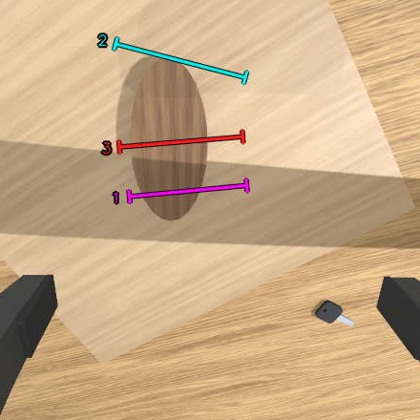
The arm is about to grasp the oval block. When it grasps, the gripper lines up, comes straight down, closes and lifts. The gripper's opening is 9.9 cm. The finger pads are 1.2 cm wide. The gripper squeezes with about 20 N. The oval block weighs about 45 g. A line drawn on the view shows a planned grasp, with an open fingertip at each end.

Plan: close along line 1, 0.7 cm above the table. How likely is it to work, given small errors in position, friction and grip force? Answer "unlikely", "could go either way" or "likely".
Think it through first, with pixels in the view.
Open fingertips: (129, 196) and (246, 185)
Way in: clear.
The fingers overlap it by 0.5 cm from their tips.
Width at the pads: 4.7 cm
Once gripped, the pads press on it about 20° from head-on.
Weight: about 45 g
Center of mass: (169, 144), 4.1 cm horizontally from the middle of where it's gripped
The pads can hold that.
Answer: likely
